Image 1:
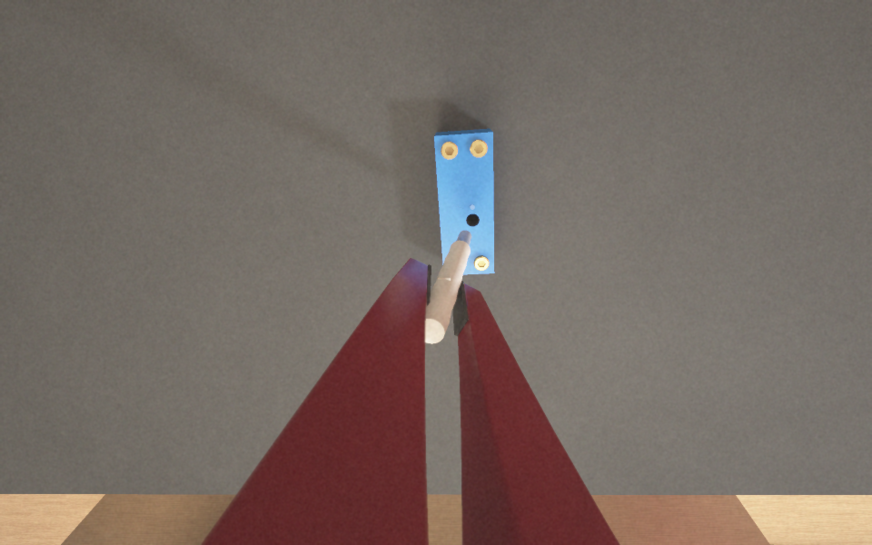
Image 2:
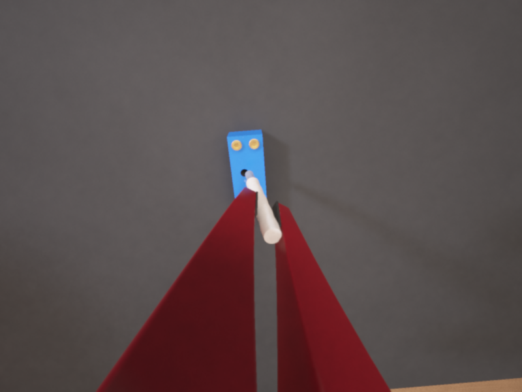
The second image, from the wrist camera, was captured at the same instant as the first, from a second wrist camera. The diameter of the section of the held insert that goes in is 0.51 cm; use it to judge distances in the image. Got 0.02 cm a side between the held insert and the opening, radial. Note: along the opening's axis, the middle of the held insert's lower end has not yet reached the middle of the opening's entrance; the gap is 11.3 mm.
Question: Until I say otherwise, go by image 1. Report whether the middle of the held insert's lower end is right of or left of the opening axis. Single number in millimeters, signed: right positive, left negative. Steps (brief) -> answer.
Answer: Leading end at (465, 236), opening at (472, 220)
Gap along the axis ≈ 11.3 mm
Pushed straight in, it lands at (464, 227)
Its miss has a component of 8.6 px left
Scale that way ≈ 2.43 px/mm
Offset = 8.6 / 2.43 = 3.5 mm
Answer: -3.5

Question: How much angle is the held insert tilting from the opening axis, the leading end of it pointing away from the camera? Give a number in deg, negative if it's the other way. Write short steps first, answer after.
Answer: Leading end at (465, 236)
50 mm back along its center line: (443, 295)
If it were straight, that would be at (468, 297)
The difference has a component of 3.0 px towards the camera
At about 3.26 px/mm, that's 3.0 / 3.26 = 0.9 mm
Its tail end leans asin(0.9 / 50) = 1° that way, so its leading end points away from the camera
Answer: 1

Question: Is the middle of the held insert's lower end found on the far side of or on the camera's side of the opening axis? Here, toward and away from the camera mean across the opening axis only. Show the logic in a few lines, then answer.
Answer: Image 1: leading end at (465, 236), opening at (472, 220)
Image 2: leading end at (249, 174), opening at (244, 172)
Let g be the gap along the axis, d the offset away from image 1's camera, and s the offset to the right in image 1
s ≈ -3.5 mm
In image 1 it looks 5.7 mm out along the axis: 0.29 g + 0.96 d + 0.04 s = 5.7
In image 2 it looks 0.6 mm out along the axis: 0.33 g - 0.92 d + 0.19 s = 0.6
Solving: g = 11.3 mm, d = 2.7 mm
Answer: far side

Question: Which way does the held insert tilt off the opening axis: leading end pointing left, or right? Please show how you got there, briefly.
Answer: Leading end at (465, 236)
50 mm back along its center line: (443, 295)
If it were straight, that would be at (468, 297)
The difference has a component of 24.6 px left
At about 3.68 px/mm, that's 24.6 / 3.68 = 6.7 mm
Its tail end leans asin(6.7 / 50) = 8° that way, so its leading end points right
Answer: right
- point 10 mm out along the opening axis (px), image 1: (473, 227)
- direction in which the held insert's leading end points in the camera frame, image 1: [0.19, -0.41, 0.89]
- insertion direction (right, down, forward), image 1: [0.05, -0.42, 0.91]
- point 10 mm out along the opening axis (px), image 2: (244, 178)
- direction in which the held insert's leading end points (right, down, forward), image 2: [-0.17, -0.42, 0.89]
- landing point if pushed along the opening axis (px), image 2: (249, 168)
